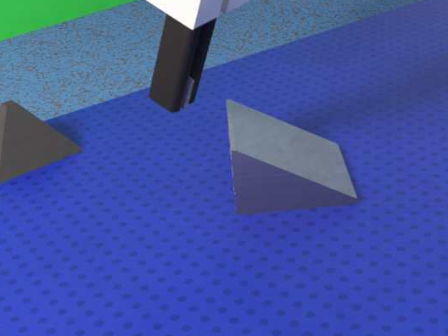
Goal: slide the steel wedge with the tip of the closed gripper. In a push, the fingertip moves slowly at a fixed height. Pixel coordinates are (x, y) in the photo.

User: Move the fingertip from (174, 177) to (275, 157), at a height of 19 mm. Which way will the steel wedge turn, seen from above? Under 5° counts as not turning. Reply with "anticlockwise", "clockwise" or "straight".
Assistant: anticlockwise
